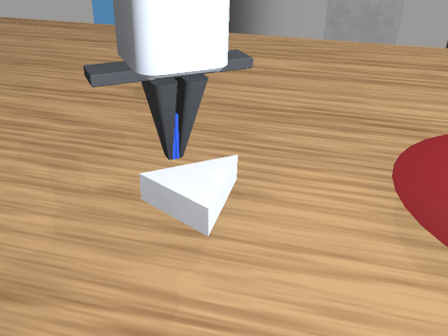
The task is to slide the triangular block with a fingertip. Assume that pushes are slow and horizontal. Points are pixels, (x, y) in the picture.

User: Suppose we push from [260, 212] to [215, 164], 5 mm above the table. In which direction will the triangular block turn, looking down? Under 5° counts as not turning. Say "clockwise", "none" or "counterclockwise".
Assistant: counterclockwise
